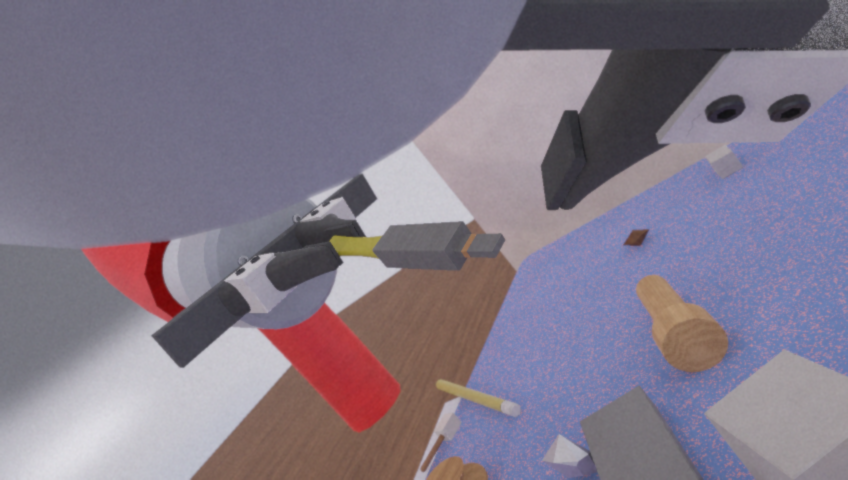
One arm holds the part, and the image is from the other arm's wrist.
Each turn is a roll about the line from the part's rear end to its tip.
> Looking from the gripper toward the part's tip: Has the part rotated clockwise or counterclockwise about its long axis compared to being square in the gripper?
Clockwise

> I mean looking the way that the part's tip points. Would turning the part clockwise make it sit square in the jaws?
No
